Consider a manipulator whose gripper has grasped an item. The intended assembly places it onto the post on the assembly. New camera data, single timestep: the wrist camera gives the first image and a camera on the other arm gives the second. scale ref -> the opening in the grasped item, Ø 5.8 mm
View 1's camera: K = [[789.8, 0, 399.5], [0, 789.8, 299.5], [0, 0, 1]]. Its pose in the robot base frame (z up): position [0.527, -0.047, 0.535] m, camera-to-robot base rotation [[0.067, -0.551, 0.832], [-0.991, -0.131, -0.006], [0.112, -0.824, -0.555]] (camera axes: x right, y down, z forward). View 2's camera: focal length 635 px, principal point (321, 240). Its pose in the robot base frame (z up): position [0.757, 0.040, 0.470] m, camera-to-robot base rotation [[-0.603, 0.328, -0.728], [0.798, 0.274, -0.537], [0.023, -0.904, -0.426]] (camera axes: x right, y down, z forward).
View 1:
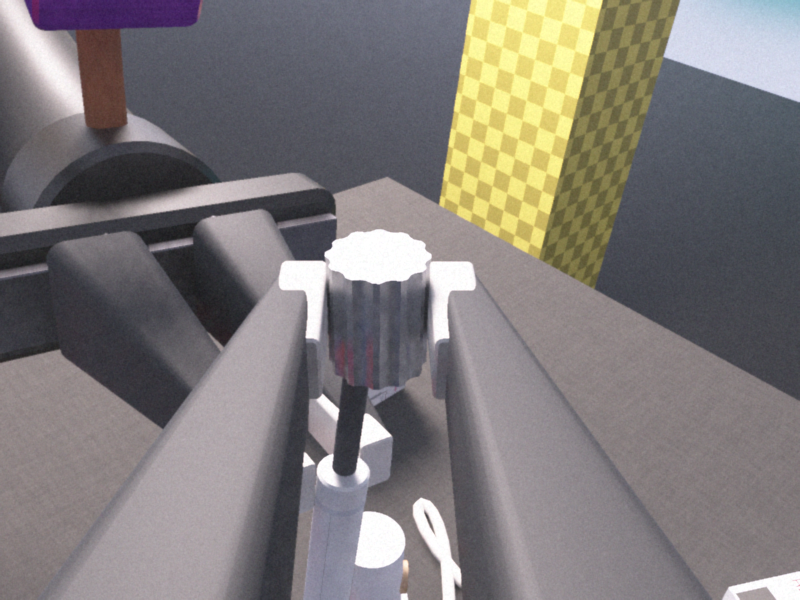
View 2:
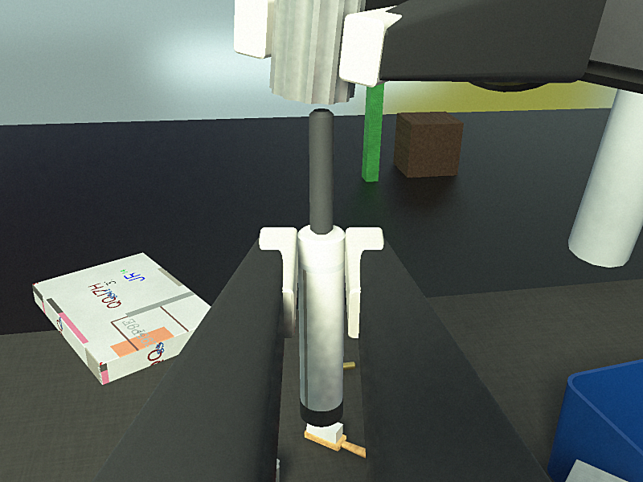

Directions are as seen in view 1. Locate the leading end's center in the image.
(377, 358)

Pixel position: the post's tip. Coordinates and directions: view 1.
(357, 365)

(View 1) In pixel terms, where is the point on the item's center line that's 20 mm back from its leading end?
(378, 269)

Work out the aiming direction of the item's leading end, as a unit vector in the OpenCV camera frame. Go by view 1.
[-0.02, 0.84, 0.55]

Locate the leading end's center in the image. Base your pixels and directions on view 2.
(311, 91)

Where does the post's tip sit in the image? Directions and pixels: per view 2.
(321, 110)

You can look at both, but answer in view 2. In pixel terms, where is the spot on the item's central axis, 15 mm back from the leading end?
(318, 20)

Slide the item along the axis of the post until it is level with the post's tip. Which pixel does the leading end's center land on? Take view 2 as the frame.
(311, 106)

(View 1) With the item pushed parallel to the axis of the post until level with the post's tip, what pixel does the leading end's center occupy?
(375, 372)

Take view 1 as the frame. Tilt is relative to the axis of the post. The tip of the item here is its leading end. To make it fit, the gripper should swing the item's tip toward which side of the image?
Left

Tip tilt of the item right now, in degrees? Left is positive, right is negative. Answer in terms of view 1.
-7°

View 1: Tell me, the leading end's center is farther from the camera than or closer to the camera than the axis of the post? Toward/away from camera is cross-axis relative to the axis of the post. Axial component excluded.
closer

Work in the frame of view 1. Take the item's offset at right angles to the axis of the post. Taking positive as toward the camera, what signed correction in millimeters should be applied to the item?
-1 mm

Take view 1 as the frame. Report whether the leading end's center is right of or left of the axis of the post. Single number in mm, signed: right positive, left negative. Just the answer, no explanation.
4
